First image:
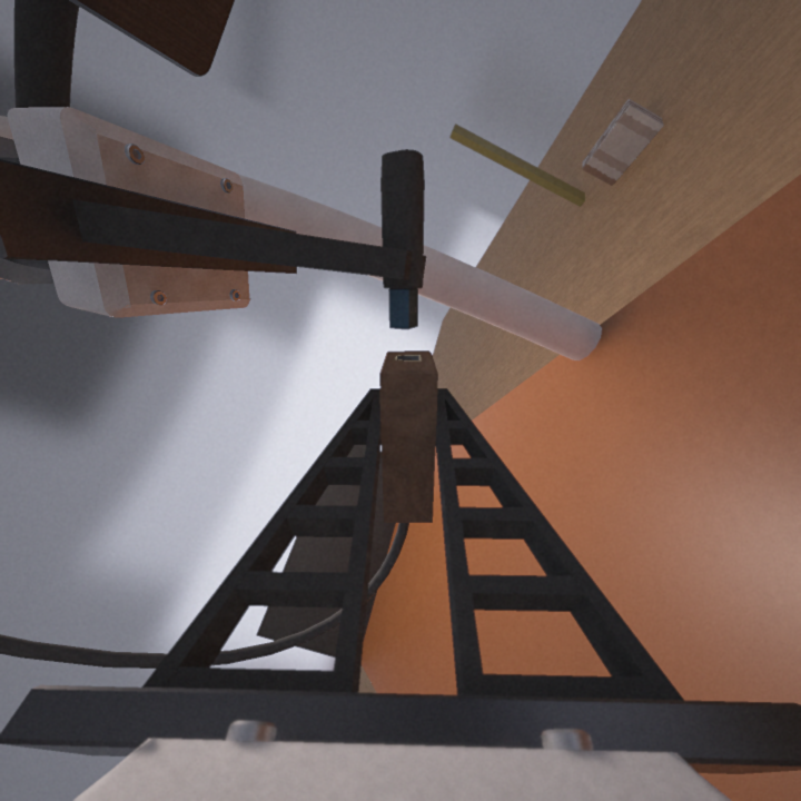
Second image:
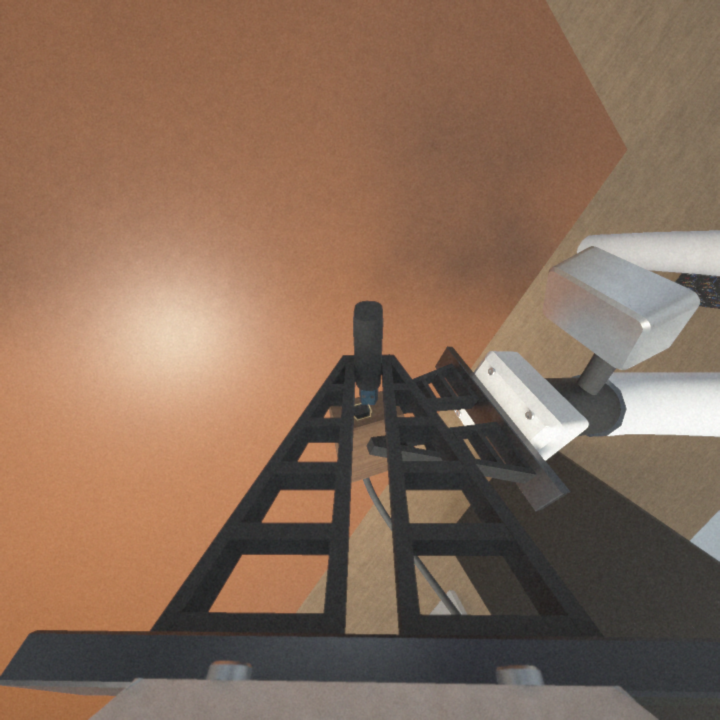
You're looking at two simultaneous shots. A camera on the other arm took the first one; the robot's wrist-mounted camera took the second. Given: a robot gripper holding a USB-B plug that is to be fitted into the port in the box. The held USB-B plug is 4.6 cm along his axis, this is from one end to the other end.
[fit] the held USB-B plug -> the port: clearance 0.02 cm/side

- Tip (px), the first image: [403, 328]
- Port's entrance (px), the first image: [408, 357]
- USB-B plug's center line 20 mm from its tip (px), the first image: [402, 260]
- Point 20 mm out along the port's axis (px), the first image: [408, 296]
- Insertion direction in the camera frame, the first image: [0.01, 0.93, 0.36]
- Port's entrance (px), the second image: [361, 411]
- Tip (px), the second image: [368, 398]
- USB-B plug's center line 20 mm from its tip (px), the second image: [368, 366]
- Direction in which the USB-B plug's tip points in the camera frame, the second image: [0.02, 0.70, 0.72]
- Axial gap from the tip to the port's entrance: 11 mm
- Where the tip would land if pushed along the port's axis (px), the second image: [368, 412]
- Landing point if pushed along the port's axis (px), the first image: [403, 359]

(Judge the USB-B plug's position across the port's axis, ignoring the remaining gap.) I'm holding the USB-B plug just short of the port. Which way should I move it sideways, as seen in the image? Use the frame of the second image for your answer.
Left.

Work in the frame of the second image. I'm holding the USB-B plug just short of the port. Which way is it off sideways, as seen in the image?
Right.

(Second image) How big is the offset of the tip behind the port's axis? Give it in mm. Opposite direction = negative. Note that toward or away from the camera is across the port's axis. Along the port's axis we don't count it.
-1

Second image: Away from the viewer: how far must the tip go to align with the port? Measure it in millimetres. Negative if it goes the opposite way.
1

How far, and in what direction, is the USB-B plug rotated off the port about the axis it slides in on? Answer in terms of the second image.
23 degrees clockwise

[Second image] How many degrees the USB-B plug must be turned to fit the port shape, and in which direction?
23° counterclockwise
